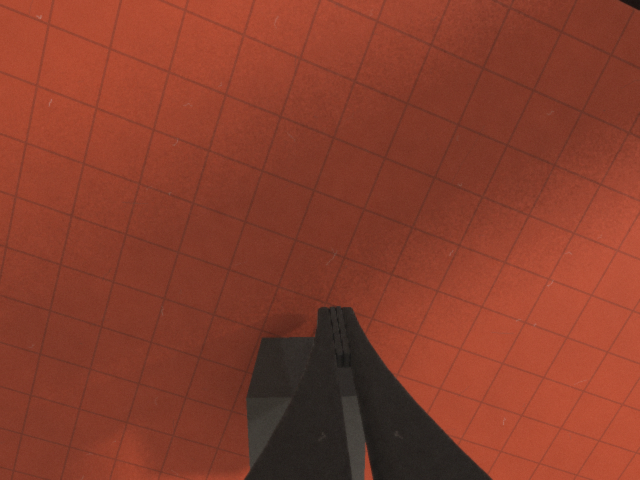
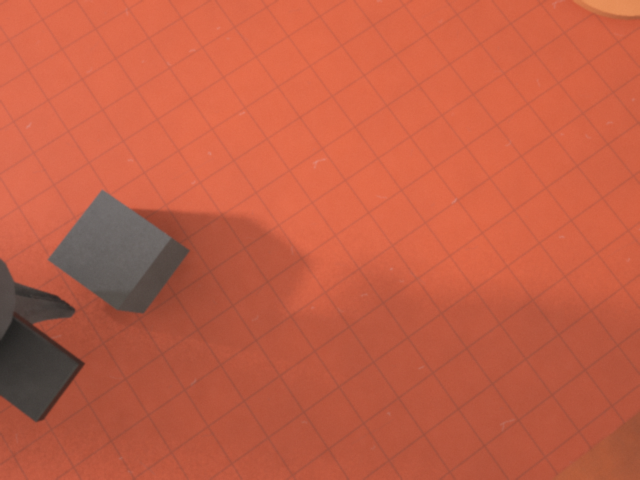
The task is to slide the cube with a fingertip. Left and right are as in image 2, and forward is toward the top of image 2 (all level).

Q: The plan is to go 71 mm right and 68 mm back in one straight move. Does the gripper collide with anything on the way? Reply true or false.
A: false
